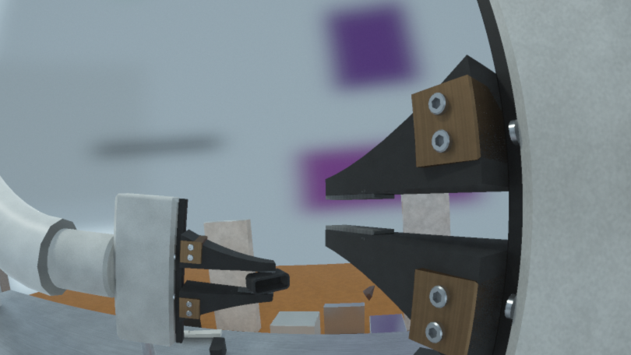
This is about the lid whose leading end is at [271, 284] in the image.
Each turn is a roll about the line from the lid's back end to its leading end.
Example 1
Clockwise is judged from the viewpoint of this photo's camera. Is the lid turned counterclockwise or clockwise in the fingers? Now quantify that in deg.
Counterclockwise, 9 degrees
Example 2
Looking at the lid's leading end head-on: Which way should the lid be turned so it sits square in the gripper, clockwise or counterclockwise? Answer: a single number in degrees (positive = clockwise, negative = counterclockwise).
9
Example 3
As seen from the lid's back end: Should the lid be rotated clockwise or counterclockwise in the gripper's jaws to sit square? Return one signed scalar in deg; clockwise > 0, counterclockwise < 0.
-9
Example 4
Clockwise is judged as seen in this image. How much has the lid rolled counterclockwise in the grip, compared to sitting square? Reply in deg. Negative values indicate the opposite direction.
9
